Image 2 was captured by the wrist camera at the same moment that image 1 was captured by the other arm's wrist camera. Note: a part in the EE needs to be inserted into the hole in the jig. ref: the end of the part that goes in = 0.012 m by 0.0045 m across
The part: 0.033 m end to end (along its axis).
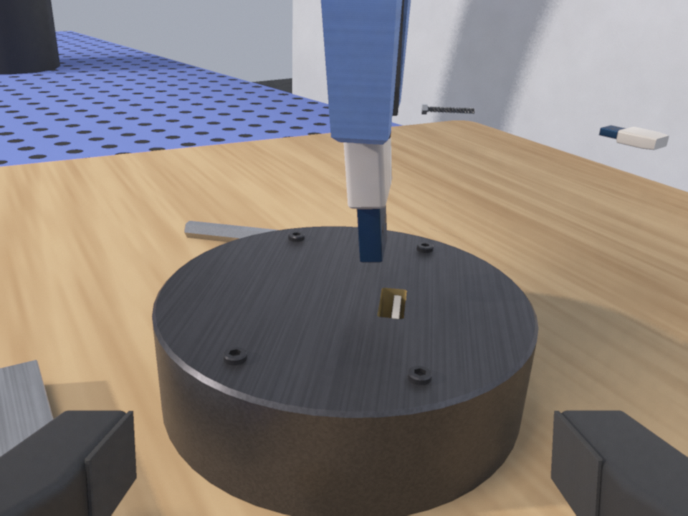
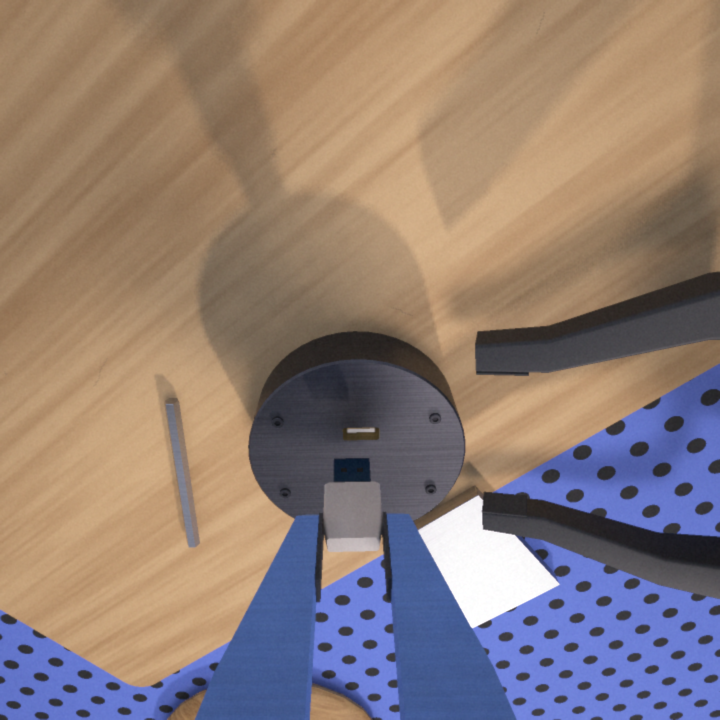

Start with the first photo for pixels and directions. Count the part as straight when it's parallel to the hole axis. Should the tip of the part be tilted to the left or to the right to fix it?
The tip should be tilted to the left.
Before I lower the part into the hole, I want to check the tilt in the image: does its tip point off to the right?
Yes
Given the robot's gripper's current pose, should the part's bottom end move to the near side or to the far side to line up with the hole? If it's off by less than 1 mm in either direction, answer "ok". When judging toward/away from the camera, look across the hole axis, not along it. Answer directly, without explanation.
Near side
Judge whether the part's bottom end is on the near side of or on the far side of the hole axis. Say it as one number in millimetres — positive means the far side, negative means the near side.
4
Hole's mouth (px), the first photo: (392, 302)
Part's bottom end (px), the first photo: (374, 250)
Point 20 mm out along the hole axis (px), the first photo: (399, 210)
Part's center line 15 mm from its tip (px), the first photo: (370, 179)
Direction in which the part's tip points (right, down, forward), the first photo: [0.07, 0.90, 0.43]
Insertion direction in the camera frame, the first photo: [-0.04, 0.90, 0.43]
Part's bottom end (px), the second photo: (351, 462)
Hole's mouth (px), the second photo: (361, 434)
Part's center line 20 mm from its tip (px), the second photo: (352, 509)
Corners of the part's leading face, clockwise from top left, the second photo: (333, 457), (369, 457), (369, 466), (334, 467)
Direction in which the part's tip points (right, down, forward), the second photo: [-0.03, -0.55, 0.83]
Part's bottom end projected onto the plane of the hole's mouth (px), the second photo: (351, 444)
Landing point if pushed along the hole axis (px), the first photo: (371, 292)
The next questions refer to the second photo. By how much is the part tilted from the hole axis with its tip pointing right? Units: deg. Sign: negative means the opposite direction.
0
